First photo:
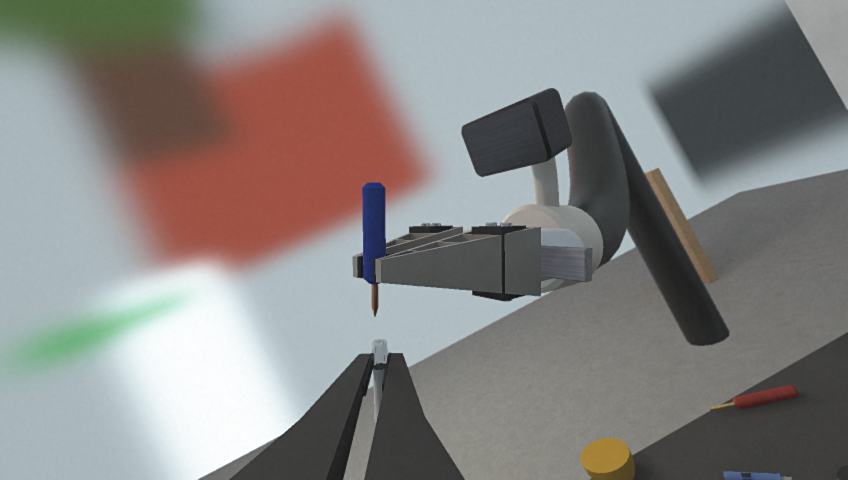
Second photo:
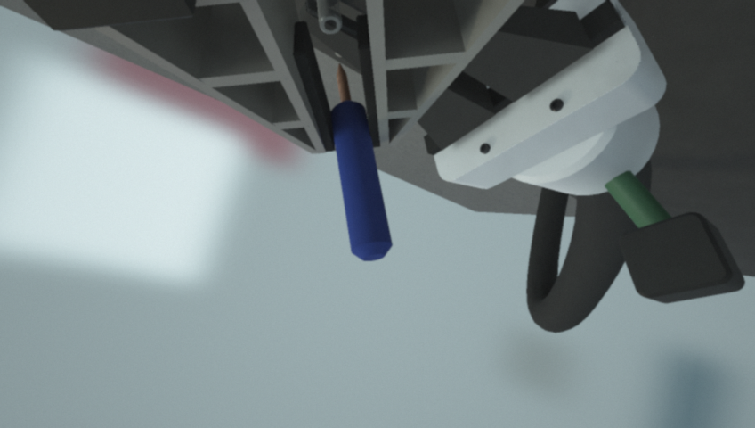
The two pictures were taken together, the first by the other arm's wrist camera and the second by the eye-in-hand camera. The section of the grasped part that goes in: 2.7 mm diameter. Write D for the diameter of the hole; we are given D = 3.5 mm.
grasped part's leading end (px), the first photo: (375, 316)
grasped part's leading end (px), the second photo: (339, 63)
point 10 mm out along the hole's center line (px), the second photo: (333, 52)
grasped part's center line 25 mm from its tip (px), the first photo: (374, 256)
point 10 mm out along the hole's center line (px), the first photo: (378, 318)
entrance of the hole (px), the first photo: (379, 341)
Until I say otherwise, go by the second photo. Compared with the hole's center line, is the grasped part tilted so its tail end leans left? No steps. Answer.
no
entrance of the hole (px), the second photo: (330, 25)
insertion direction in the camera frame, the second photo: [-0.13, -0.92, 0.37]
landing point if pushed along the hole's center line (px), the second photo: (335, 32)
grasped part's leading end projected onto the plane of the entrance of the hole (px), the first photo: (375, 343)
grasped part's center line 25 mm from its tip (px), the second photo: (353, 142)
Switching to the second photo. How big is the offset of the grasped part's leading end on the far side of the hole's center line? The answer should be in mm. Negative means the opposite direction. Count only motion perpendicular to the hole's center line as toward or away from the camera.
2
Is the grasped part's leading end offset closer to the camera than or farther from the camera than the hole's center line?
farther
